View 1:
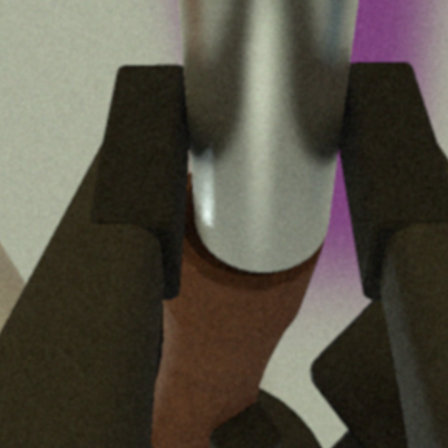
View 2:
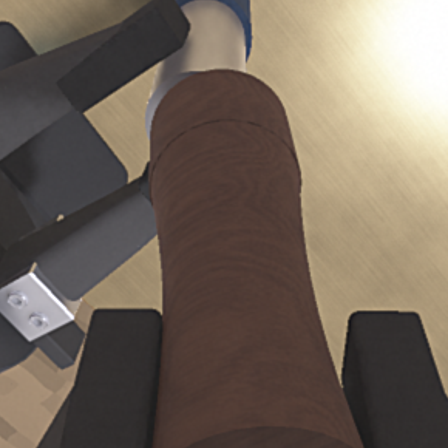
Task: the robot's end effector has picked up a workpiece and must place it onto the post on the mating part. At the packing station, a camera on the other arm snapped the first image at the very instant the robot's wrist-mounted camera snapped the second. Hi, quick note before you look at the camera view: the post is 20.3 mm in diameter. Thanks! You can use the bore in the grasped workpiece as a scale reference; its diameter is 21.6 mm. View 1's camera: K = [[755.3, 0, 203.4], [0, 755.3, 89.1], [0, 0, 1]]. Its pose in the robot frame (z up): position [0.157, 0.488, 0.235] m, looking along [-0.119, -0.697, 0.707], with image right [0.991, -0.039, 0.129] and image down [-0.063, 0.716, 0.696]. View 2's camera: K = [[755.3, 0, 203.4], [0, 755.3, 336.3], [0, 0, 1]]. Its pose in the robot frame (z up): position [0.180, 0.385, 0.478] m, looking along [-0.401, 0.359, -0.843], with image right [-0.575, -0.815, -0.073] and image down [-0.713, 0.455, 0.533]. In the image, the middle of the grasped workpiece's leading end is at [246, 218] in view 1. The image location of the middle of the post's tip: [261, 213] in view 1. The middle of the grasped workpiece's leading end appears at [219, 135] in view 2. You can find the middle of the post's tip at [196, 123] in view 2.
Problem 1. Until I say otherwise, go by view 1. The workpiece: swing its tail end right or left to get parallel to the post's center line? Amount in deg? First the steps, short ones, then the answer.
Leading end at [246, 218]
50 mm back along its center line: [213, 358]
If it were straight, that would be at [246, 359]
The difference has a component of 32.6 px left
At about 4.78 px/mm, that's 32.6 / 4.78 = 6.8 mm
Its tail end leans asin(6.8 / 50) = 8° that way, so its leading end points right
Answer: right, 8°
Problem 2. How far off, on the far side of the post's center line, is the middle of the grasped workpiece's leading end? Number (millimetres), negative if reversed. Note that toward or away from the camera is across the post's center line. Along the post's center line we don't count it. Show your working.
View 1: leading end at [246, 218], post at [261, 213]
View 2: leading end at [219, 135], post at [196, 123]
Let g be the gap along the axis, d the offset away from view 1's camera, and s the offset to the right in view 1
s ≈ -2.4 mm
In view 1 it looks 0.9 mm out along the axis: 0.59 g - 0.81 d - 0.01 s = 0.9
In view 2 it looks 4.6 mm across the axis (right is positive): 0.73 d - 0.68 s = 4.6
Solving: g = 7.1 mm, d = 4.1 mm
Answer: 4.1
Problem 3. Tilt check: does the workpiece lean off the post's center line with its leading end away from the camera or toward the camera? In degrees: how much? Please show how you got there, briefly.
Leading end at [246, 218]
50 mm back along its center line: [213, 358]
If it were straight, that would be at [246, 359]
The difference has a component of 2.2 px toward the camera
At about 4.58 px/mm, that's 2.2 / 4.58 = 0.5 mm
Its tail end leans asin(0.5 / 50) = 1° that way, so its leading end points away from the camera
Answer: away, 1°
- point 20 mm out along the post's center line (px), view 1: [259, 283]
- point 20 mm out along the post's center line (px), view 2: [191, 165]
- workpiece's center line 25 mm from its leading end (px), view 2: [227, 210]
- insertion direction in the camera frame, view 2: [0.03, -0.60, 0.80]
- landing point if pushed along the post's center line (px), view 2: [220, 121]
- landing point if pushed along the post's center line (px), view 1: [246, 192]
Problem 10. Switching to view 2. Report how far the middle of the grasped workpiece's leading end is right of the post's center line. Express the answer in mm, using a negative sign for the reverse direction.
4.6
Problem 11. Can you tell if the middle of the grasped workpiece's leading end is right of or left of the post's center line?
right
